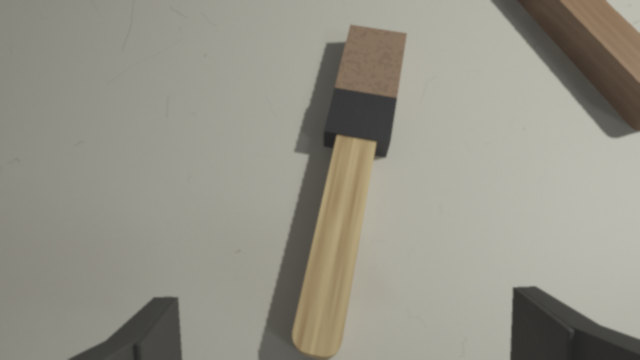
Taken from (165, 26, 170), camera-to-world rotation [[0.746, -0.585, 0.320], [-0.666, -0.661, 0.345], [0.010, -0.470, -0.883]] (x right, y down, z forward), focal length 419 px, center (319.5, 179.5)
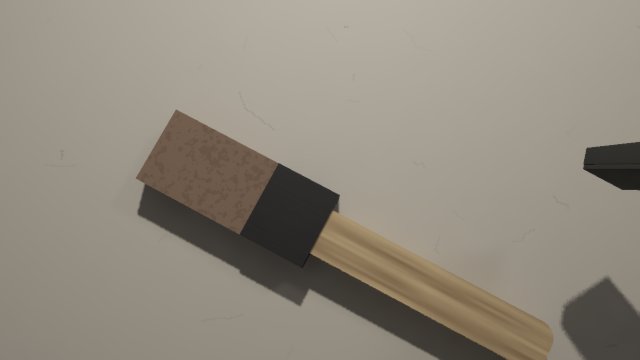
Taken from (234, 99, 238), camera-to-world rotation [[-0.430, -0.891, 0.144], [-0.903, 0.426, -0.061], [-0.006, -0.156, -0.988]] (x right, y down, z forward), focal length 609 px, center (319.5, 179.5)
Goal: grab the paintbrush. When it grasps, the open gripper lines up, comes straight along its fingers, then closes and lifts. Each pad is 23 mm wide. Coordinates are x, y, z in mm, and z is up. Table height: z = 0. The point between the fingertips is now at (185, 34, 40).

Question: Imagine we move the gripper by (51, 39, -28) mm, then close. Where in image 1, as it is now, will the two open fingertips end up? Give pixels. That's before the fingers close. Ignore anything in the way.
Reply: (252, 187) and (481, 182)

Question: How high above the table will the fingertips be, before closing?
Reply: 11 mm

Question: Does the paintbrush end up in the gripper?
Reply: Yes.

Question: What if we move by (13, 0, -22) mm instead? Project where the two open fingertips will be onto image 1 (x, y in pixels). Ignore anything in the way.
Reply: (230, 317) and (506, 309)

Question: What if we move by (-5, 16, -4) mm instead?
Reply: (141, 306) and (454, 297)
